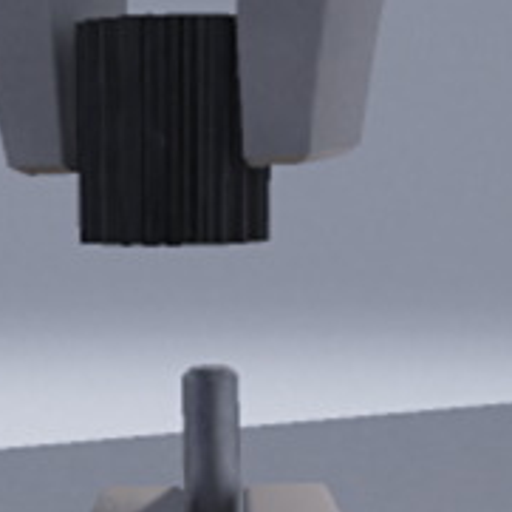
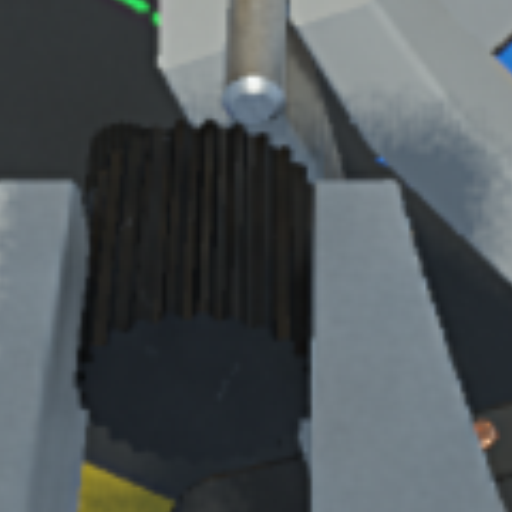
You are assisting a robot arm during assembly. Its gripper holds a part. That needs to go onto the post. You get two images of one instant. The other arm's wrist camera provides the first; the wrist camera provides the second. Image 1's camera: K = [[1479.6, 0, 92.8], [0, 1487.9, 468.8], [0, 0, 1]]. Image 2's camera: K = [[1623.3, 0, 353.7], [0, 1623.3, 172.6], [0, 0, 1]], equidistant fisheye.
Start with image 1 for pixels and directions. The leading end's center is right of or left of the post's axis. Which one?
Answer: Left
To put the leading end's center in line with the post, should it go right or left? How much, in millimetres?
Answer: Right, 2.9 mm
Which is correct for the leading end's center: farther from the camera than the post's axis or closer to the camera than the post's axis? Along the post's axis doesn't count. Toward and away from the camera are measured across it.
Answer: Farther
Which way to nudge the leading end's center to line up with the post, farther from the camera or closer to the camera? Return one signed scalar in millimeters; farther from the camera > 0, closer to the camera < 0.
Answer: -2.0
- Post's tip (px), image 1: (209, 367)
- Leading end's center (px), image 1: (174, 241)
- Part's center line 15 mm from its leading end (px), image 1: (173, 67)
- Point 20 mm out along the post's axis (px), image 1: (204, 137)
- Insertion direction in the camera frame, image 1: [0.04, 0.98, 0.21]
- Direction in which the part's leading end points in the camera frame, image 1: [0.01, 0.98, 0.21]
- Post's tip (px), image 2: (253, 107)
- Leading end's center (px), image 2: (204, 200)
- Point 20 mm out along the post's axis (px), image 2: (246, 293)
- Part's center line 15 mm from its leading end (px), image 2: (199, 350)
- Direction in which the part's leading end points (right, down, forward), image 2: [-0.04, -0.70, 0.72]
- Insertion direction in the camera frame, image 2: [-0.02, -0.71, 0.70]
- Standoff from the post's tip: 11.1 mm
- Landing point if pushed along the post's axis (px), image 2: (210, 102)
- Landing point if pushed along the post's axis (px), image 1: (177, 364)
